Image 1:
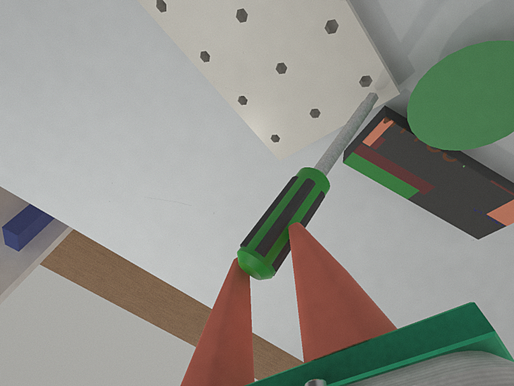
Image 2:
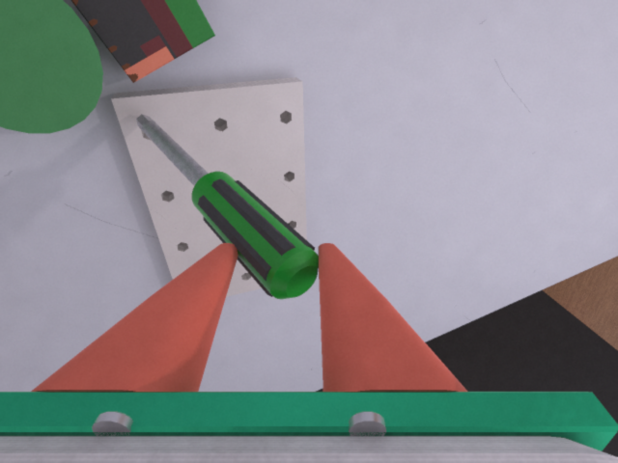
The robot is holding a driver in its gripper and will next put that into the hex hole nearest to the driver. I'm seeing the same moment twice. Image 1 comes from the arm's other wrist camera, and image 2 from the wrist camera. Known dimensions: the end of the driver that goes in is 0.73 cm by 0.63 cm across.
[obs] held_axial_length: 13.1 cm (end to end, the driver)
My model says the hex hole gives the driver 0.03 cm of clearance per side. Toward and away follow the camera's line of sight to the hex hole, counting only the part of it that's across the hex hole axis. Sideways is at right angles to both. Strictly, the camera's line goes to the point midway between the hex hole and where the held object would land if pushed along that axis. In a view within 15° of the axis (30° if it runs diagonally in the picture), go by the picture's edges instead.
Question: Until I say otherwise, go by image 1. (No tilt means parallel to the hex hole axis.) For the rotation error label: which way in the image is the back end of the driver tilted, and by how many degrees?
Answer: Left, 20°
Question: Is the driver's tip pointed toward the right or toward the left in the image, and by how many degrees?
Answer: Toward the right, 20°
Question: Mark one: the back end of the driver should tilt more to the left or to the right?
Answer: right
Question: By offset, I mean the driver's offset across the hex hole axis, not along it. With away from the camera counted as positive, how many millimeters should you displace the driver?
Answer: -7.5 mm
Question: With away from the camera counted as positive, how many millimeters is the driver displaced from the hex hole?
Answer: 7.5 mm
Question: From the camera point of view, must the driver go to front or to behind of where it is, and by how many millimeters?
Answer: To front, 7.5 mm
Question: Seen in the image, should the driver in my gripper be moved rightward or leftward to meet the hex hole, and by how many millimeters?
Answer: Leftward, 4.0 mm
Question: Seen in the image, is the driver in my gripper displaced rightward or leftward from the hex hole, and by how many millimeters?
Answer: Rightward, 4.0 mm
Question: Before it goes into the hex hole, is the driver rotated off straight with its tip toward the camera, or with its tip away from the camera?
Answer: It's rotated with its tip toward the camera.
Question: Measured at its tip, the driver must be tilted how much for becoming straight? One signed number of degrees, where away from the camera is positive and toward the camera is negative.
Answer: +4°
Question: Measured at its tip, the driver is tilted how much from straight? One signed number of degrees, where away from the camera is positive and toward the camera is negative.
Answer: -4°
